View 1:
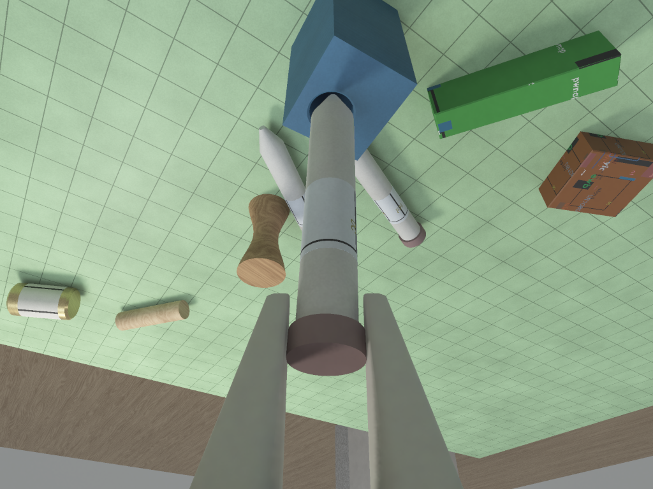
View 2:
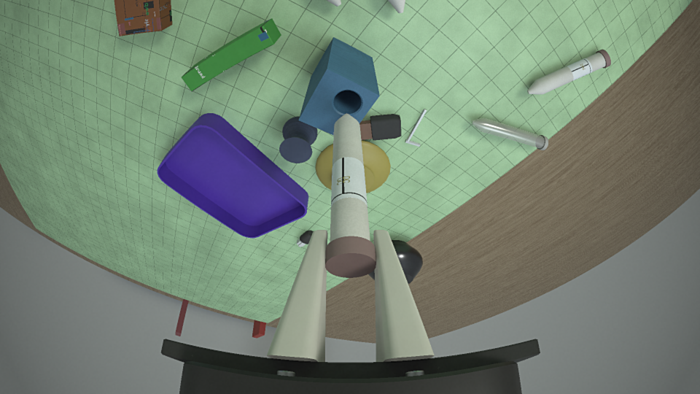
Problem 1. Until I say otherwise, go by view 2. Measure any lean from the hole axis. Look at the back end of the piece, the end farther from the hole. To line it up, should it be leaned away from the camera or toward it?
Away
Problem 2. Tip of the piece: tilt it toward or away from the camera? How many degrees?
Toward, 3°
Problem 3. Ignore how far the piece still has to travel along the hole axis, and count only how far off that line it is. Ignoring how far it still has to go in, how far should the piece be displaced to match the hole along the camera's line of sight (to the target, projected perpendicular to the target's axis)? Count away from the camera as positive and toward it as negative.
-9 mm
